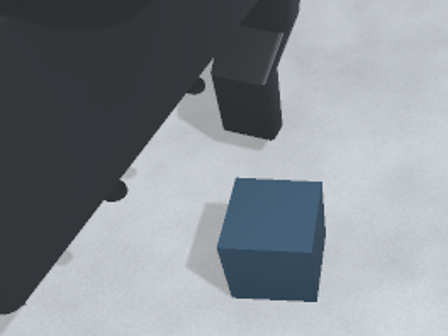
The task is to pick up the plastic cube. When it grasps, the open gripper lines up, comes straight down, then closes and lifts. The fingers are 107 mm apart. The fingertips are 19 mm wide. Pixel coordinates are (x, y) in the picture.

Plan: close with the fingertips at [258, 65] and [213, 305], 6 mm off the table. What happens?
A finger catches its edge, and pushes it aside.
